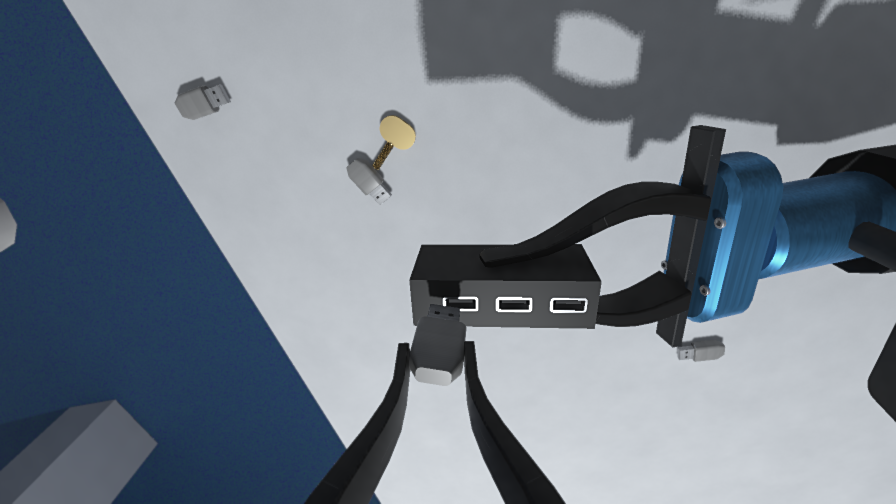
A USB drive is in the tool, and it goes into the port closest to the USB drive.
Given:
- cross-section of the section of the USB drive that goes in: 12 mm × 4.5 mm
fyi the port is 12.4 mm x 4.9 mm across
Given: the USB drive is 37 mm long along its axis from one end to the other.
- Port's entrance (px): (460, 304)
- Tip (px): (444, 310)
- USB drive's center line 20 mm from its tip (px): (439, 342)
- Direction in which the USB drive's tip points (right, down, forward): [0.09, -0.44, 0.90]
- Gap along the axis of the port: 5 mm
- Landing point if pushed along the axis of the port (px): (446, 303)

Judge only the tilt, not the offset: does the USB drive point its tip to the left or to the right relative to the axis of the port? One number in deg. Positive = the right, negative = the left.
1

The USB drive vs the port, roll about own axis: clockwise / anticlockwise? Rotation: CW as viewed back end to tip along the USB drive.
Clockwise

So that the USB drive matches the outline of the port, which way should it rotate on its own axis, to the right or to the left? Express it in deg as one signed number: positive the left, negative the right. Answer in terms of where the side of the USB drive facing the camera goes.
9

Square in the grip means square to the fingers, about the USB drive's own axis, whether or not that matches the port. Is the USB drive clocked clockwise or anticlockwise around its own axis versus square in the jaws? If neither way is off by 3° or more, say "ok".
Clockwise

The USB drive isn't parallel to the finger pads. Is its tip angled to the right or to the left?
Right

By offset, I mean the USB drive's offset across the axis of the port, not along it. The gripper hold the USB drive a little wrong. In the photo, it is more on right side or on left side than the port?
Left side

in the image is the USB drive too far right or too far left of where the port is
too far left
